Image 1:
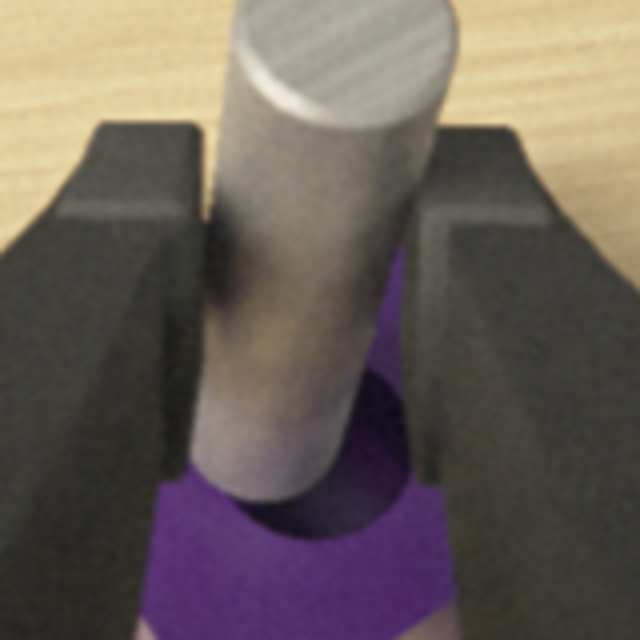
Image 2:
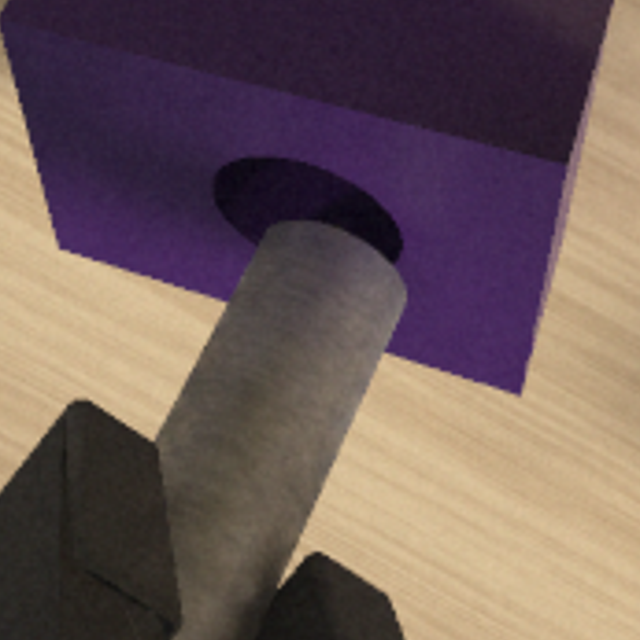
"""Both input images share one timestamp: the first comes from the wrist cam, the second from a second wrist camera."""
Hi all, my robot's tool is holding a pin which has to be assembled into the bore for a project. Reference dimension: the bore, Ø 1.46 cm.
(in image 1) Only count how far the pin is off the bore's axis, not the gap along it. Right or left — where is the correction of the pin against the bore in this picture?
Right

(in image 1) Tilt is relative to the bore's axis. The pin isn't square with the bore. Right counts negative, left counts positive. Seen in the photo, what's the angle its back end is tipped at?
-5°

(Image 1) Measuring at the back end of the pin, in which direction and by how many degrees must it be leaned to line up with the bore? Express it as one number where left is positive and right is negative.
+5°
